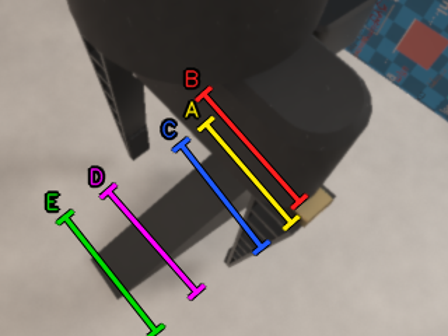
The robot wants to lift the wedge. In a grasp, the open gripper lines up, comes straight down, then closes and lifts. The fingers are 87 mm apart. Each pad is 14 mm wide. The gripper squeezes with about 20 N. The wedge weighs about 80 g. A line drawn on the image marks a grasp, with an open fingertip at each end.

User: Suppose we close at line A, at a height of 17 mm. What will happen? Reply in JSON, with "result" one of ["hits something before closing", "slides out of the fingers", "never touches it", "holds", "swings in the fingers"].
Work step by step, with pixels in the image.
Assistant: Open fingertips: [205, 124] and [291, 222]
Way in: clear.
The fingers overlap it by 31 mm from their tips.
Width at the pads: 30 mm
Once gripped, the pads press on it head-on.
Weight: about 80 g
Center of mass: [196, 207], 39 mm horizontally from the middle of where it's gripped
The pads can hold that.
Answer: {"result": "holds"}
